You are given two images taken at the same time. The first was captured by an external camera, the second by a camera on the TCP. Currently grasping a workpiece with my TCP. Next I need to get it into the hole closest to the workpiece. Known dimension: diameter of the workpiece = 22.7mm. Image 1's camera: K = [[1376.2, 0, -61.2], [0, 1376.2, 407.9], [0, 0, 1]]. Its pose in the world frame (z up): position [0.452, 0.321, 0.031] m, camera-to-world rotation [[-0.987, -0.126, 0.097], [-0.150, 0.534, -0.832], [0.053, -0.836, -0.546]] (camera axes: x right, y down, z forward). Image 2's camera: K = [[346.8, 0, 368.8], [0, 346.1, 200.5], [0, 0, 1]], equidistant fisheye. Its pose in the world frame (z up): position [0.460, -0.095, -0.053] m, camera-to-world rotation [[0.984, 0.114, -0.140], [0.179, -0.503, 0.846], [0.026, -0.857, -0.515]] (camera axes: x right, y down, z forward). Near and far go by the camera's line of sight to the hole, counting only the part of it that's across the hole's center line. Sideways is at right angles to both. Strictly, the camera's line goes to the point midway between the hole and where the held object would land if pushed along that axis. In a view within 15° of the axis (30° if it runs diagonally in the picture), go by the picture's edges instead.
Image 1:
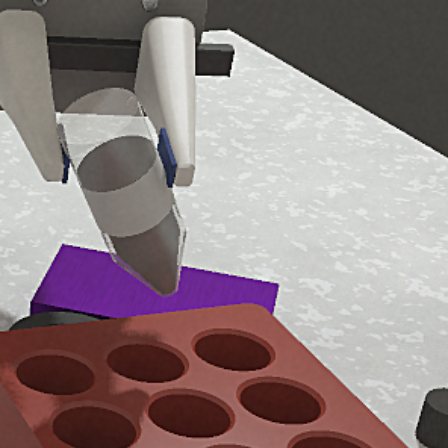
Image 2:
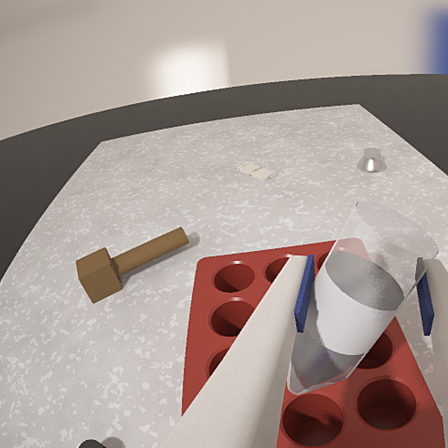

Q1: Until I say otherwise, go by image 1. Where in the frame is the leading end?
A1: x=168, y=290
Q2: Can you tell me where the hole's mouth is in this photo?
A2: x=146, y=360
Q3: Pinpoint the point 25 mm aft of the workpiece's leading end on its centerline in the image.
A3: x=143, y=228
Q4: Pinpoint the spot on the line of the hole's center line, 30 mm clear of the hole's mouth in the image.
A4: x=160, y=272
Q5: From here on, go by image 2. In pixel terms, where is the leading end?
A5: x=295, y=388
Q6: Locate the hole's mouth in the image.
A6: x=312, y=418
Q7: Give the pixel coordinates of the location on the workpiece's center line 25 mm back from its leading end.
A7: x=326, y=341
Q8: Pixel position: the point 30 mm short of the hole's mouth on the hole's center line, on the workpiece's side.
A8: x=302, y=382
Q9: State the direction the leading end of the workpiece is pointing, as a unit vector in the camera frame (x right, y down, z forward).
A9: [-0.47, 0.84, 0.28]
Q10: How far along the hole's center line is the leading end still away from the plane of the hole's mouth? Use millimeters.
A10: 24.5 mm
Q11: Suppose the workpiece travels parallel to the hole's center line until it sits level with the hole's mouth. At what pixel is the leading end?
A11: x=304, y=416
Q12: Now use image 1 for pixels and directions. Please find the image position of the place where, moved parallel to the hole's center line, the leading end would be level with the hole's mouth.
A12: x=156, y=361
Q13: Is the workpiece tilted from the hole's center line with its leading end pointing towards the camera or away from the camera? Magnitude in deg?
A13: 18 degrees away
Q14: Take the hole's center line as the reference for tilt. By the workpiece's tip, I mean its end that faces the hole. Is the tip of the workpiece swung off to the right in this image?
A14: Yes.
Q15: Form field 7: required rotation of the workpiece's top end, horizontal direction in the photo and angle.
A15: Right, 23°
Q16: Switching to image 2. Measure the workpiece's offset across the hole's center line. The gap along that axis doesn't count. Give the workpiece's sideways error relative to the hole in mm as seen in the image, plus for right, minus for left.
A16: -2.8 mm
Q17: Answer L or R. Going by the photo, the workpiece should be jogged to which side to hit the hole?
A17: R
